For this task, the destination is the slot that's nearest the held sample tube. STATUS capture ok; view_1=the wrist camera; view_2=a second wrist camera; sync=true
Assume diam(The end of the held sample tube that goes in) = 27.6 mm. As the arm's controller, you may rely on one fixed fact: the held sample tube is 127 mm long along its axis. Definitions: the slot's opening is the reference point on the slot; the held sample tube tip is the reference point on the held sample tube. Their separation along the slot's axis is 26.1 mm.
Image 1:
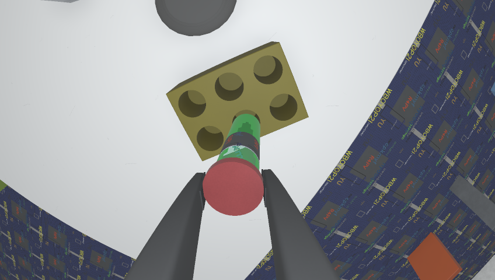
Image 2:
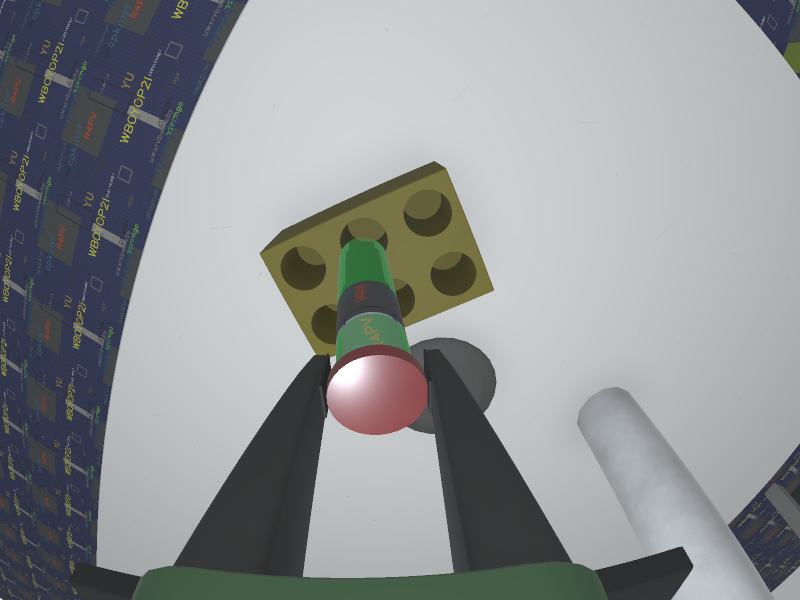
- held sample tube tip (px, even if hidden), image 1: [246, 127]
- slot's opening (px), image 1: [246, 123]
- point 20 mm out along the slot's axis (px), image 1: [246, 129]
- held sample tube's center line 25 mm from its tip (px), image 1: [244, 134]
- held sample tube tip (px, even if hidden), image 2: [362, 259]
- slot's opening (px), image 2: [363, 241]
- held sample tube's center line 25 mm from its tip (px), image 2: [364, 276]
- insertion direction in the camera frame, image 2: [-0.03, -0.37, 0.93]
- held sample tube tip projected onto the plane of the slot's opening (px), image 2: [365, 247]
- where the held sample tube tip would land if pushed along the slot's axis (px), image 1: [245, 119]
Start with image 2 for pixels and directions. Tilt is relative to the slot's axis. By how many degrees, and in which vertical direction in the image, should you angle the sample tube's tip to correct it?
4° down
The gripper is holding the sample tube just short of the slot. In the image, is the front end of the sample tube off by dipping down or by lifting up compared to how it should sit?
up
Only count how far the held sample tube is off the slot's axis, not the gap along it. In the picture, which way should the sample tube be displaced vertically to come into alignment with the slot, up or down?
Up
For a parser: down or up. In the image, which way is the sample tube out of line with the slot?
down
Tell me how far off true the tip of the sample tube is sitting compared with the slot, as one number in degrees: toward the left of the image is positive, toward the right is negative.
5°
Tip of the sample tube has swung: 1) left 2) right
1
